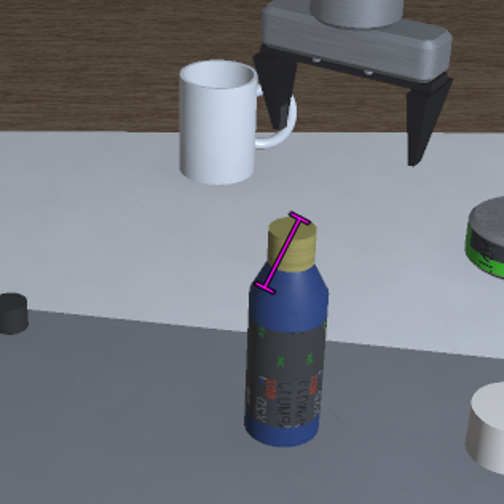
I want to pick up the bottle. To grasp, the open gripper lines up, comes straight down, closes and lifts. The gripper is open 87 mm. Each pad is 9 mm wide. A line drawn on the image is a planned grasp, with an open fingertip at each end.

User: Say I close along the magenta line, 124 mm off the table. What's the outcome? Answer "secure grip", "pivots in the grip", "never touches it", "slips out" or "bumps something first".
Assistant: secure grip
